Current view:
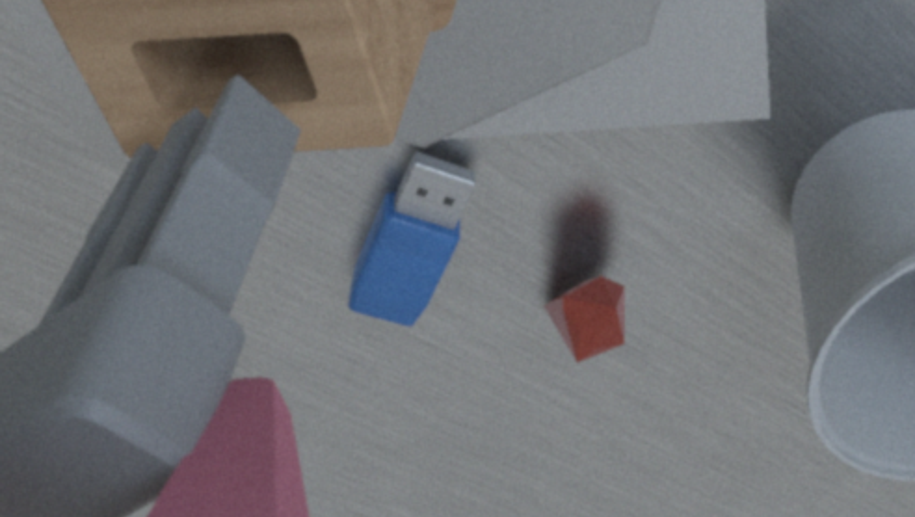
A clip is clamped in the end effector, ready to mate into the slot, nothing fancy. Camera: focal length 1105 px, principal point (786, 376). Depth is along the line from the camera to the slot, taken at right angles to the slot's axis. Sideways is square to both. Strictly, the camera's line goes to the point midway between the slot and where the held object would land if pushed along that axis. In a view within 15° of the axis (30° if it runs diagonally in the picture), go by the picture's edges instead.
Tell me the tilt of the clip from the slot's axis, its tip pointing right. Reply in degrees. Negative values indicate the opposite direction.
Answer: -1

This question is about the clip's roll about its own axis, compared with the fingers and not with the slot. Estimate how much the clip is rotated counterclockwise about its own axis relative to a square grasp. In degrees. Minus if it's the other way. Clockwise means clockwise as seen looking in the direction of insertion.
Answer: 30

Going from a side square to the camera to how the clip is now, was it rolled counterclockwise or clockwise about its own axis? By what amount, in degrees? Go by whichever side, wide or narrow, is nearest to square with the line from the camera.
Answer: clockwise, 21 degrees

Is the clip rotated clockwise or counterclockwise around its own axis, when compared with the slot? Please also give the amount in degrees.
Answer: counterclockwise, 30 degrees

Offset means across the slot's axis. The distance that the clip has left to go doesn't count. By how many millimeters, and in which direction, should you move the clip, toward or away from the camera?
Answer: 0.8 mm toward the camera

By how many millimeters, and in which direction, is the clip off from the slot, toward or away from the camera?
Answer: 0.8 mm away from the camera

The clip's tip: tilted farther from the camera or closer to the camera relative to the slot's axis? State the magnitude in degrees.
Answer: 0 degrees

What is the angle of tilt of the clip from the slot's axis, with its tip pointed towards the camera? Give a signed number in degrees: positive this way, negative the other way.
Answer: 0

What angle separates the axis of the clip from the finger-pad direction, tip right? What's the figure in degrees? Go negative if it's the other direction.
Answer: -1

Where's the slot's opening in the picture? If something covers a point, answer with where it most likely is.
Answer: (226, 72)

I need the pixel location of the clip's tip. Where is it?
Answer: (218, 140)

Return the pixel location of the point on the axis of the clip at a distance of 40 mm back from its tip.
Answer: (74, 443)

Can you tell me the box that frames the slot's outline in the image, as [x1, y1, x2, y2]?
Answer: [126, 31, 321, 110]

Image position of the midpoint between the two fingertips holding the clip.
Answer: (109, 401)

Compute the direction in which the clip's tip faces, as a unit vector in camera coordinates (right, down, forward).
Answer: [-0.08, -0.72, 0.69]

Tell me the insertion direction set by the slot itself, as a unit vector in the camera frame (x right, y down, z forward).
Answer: [-0.06, -0.71, 0.70]

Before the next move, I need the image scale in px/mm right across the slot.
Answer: 11.0
